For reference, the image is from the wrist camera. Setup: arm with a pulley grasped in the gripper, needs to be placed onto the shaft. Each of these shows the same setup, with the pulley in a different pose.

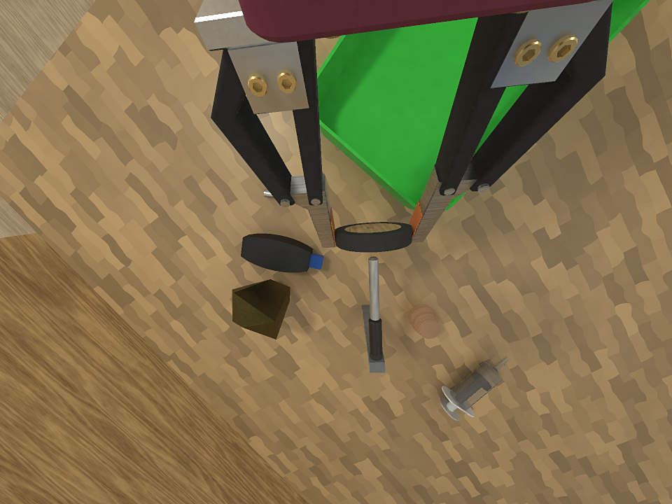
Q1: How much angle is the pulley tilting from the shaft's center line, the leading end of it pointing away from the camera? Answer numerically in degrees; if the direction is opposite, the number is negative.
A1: 0

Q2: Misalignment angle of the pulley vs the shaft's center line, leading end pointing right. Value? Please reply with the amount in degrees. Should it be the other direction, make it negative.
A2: 0

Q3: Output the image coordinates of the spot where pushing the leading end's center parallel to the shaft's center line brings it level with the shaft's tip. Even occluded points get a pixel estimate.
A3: [373, 258]

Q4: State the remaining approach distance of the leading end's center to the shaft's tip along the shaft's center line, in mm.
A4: 11 mm

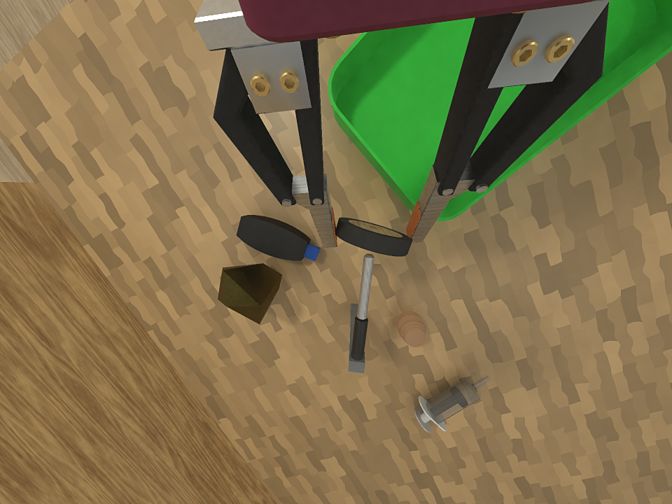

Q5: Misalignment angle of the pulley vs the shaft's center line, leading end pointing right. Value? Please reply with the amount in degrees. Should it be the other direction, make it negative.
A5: -11

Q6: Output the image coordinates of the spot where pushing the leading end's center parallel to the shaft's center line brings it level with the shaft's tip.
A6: [369, 254]

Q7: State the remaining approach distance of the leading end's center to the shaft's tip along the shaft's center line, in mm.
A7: 8 mm

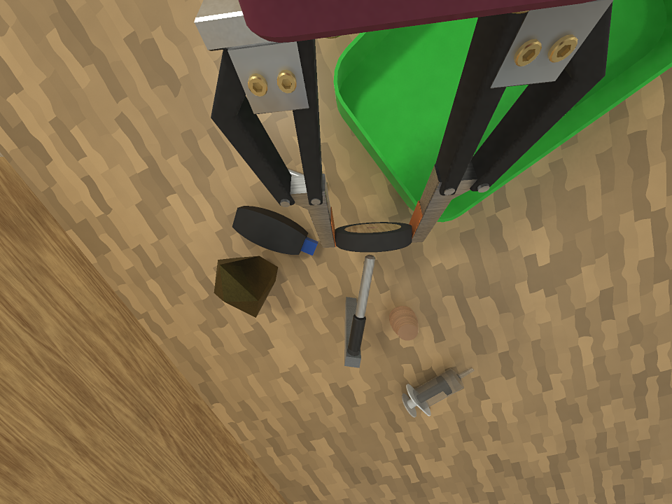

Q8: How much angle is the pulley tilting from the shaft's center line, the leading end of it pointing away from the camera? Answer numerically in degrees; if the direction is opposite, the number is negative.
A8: -2

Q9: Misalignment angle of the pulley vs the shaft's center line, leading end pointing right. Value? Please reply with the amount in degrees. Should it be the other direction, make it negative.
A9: 11

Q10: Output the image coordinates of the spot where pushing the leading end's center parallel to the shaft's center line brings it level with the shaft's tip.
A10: [370, 254]

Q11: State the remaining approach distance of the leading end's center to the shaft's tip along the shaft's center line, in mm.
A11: 9 mm

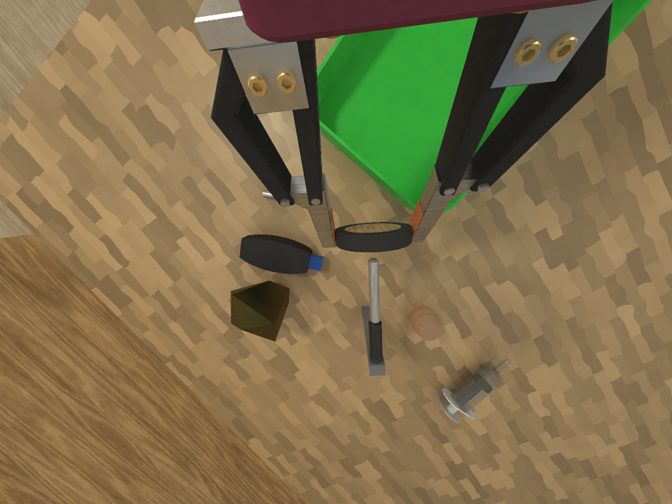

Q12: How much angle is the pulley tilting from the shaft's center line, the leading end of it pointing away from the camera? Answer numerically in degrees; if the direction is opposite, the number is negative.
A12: 0

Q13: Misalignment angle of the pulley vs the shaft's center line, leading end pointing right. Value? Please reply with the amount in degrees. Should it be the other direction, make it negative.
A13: 0

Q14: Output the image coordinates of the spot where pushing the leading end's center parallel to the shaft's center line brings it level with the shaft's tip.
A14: [373, 258]

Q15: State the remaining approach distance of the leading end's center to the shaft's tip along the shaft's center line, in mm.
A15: 11 mm

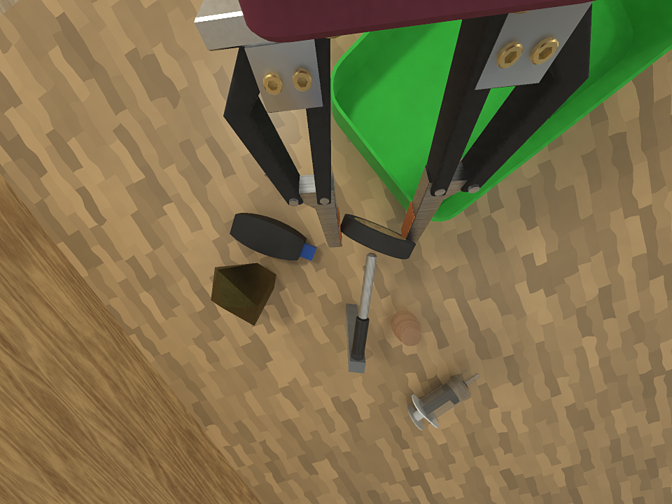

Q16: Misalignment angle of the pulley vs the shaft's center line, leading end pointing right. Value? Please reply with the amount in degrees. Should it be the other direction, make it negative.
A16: -16

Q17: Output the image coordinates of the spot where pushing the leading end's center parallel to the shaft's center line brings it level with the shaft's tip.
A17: [371, 252]

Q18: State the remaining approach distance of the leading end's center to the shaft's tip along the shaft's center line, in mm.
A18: 7 mm

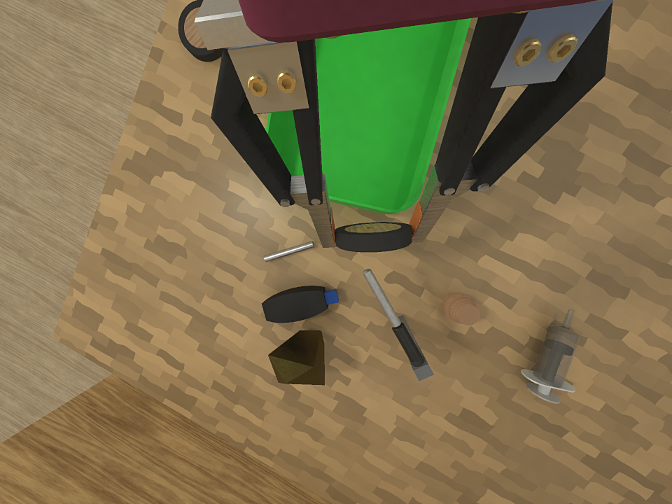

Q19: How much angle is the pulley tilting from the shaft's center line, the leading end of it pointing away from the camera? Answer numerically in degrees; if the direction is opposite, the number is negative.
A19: 9

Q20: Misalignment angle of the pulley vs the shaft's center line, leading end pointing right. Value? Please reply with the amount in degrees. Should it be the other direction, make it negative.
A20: -26

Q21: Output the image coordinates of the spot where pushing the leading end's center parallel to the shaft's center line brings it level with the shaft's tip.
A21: [384, 264]

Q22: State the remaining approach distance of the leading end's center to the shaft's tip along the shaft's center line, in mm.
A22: 17 mm

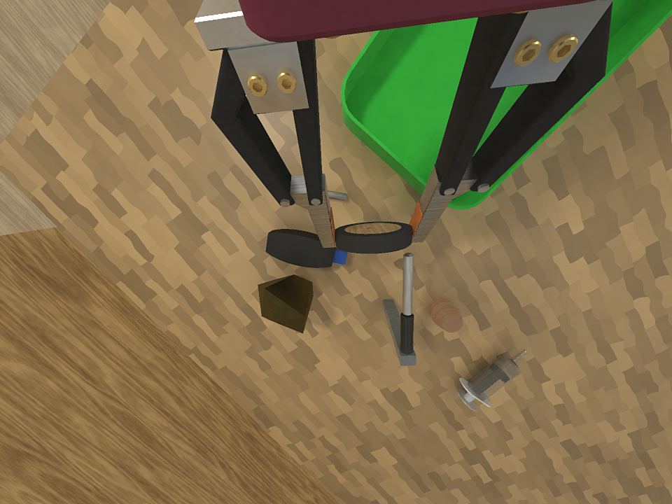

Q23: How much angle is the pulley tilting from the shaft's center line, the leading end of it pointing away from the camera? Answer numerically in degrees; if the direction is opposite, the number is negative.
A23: 0

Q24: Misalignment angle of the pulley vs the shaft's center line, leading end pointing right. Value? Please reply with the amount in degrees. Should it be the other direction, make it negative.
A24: 0

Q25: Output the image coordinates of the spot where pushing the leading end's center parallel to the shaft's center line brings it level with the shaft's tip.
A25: [373, 258]

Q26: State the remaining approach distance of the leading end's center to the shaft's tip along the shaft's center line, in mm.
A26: 11 mm

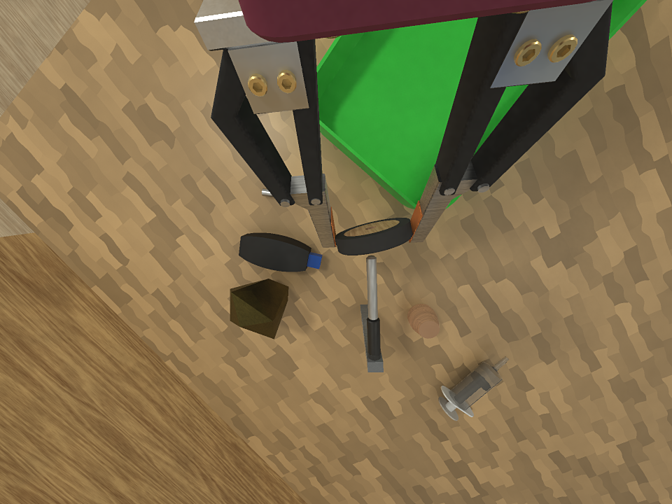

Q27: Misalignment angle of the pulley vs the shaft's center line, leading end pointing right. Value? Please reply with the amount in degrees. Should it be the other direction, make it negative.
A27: 10

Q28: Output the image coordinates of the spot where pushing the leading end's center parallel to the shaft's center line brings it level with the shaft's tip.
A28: [374, 256]

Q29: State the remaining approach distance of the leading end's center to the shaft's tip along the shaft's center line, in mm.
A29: 10 mm
